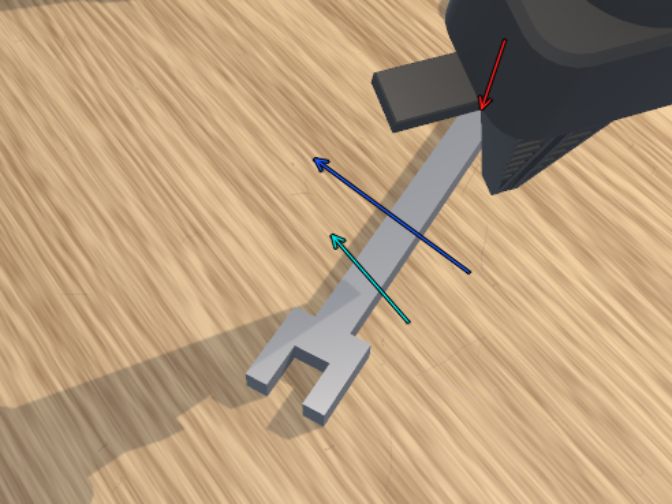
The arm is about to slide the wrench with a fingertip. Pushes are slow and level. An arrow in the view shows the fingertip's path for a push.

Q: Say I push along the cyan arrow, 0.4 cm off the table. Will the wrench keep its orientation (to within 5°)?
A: No.
